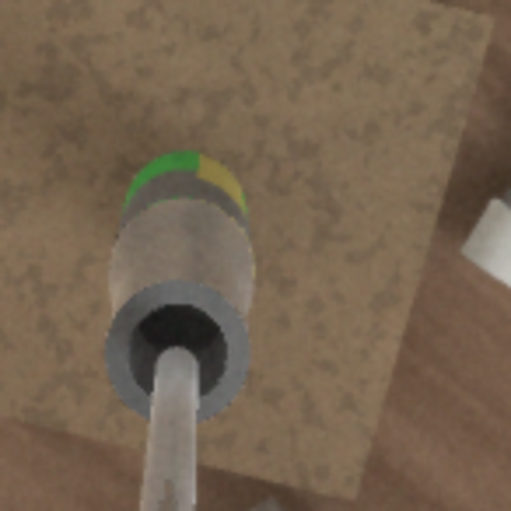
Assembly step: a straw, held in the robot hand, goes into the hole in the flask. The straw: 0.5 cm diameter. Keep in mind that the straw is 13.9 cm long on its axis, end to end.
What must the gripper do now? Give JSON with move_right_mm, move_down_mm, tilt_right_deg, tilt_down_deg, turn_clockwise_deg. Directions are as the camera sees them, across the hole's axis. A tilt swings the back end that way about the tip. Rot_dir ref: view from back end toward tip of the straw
{"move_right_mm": 0.0, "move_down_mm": -0.3, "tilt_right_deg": 0, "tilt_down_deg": 0, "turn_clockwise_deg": 0}
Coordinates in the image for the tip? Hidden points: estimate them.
[176, 368]
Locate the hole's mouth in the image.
[177, 354]
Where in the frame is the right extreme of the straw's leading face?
[197, 368]
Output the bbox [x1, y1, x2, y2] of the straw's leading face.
[156, 347, 197, 388]
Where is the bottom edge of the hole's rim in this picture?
[176, 403]
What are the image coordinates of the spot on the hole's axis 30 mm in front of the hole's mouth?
[174, 408]
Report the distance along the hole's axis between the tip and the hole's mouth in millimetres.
Unclear when looking along the axis: about 2 to 28 mm. A look from the side would help.
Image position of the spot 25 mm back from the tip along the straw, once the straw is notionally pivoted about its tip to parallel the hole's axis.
[174, 415]
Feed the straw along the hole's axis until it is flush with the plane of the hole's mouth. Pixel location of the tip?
[177, 356]
